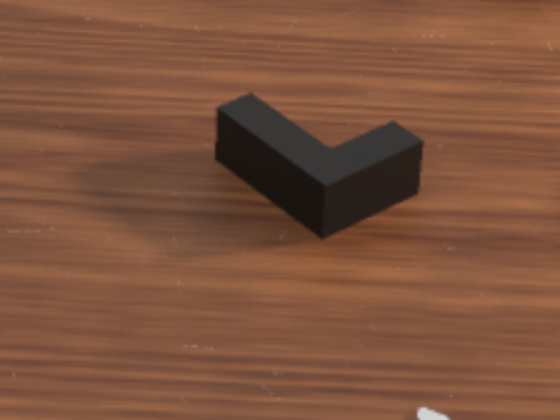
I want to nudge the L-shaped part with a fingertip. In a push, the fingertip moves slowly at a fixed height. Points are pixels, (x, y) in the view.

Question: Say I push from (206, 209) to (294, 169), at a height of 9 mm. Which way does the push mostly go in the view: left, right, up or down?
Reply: right

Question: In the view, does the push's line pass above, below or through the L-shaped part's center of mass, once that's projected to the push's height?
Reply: Above it

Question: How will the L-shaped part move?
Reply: It slides, and turns clockwise by about 10° (seen from above).
